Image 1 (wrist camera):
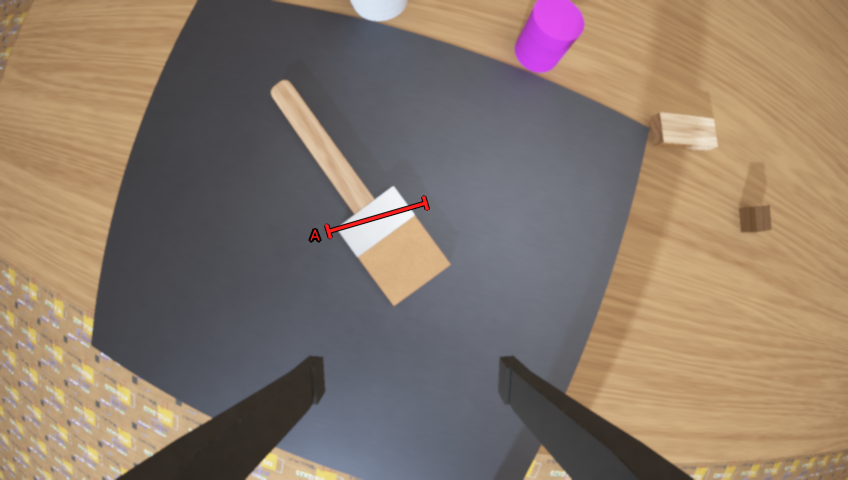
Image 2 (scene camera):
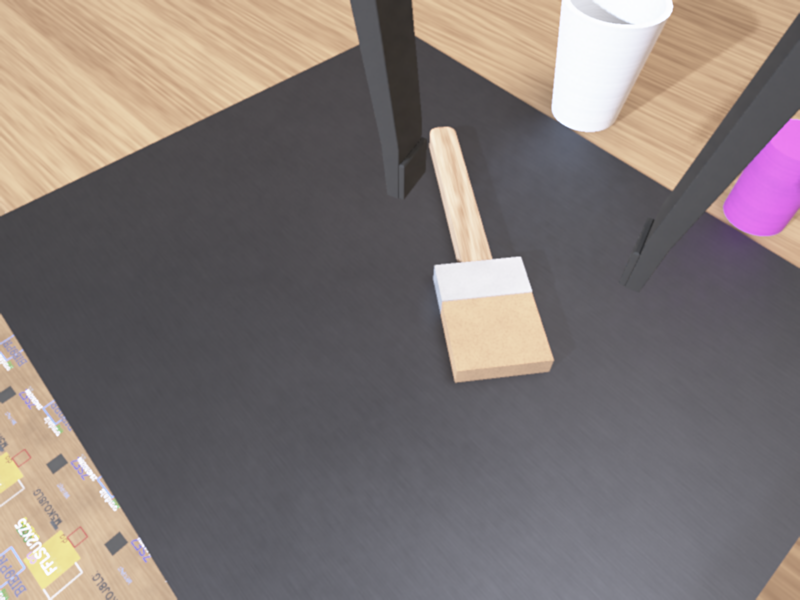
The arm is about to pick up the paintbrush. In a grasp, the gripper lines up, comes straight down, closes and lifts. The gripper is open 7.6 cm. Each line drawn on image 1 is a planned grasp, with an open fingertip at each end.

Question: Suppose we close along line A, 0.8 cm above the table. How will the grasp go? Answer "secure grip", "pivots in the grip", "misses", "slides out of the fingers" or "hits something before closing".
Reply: secure grip
